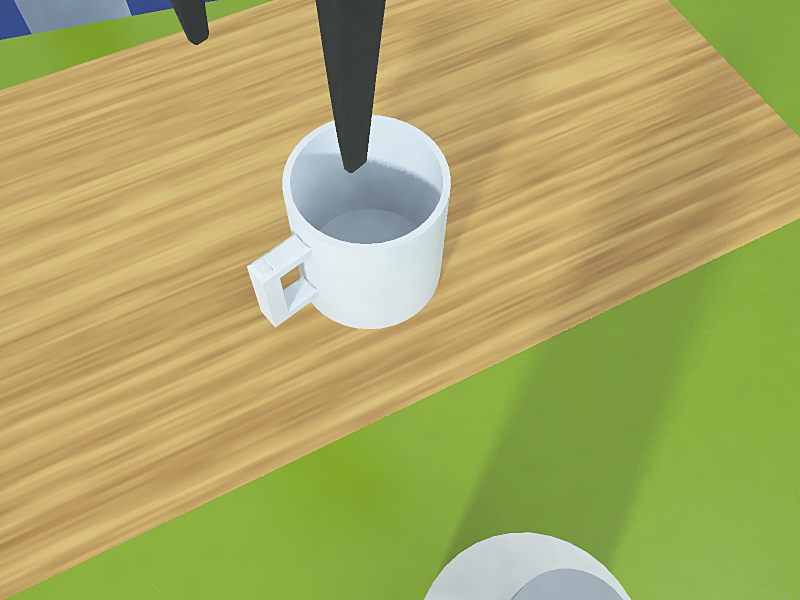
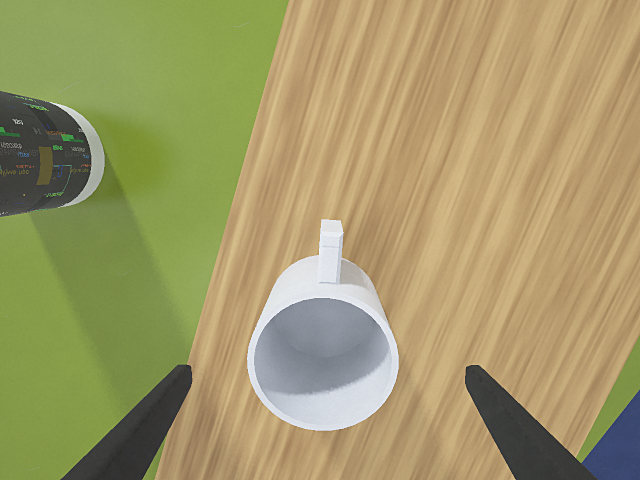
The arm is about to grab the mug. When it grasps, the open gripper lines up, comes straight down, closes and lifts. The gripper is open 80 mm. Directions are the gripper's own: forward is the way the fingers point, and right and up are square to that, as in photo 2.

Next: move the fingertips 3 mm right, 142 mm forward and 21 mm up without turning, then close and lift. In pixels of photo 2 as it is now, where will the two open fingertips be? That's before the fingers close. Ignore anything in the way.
(268, 226) and (394, 226)

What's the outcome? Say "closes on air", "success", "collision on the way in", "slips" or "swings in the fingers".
success

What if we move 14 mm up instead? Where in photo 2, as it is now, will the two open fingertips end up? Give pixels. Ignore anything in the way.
(188, 329) and (468, 329)

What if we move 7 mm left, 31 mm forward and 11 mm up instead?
(198, 301) and (418, 301)
